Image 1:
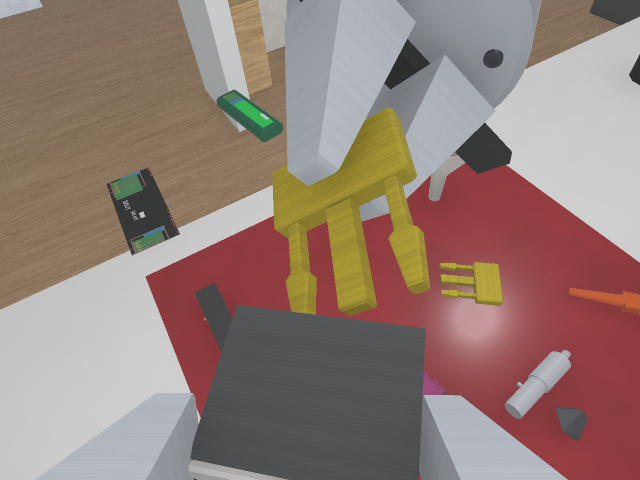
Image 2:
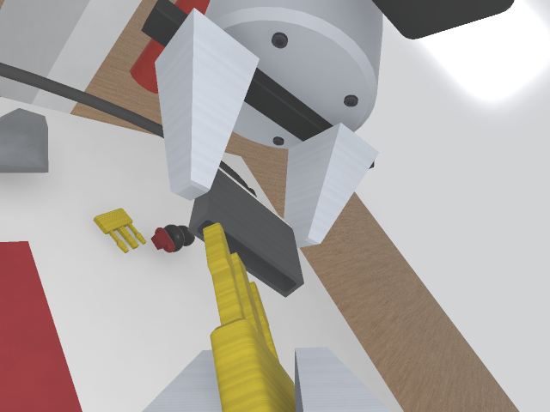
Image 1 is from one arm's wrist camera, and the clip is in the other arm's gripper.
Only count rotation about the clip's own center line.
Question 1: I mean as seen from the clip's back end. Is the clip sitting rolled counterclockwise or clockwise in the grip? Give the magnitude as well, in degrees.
Counterclockwise, 15 deg
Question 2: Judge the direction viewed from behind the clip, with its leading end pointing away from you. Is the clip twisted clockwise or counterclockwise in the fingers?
Counterclockwise
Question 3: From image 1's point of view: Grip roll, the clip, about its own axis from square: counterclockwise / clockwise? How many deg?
Clockwise, 15 deg
